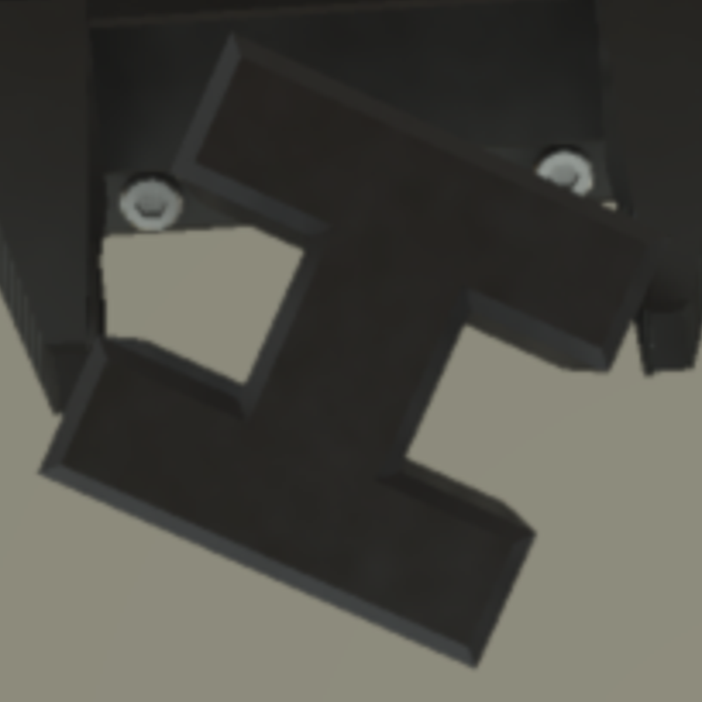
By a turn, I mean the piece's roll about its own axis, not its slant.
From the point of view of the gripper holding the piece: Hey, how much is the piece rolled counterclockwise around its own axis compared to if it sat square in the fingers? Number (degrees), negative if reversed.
29
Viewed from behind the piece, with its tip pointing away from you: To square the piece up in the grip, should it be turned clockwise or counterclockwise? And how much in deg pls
29° clockwise
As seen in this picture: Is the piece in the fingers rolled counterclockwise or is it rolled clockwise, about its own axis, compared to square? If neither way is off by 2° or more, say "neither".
clockwise
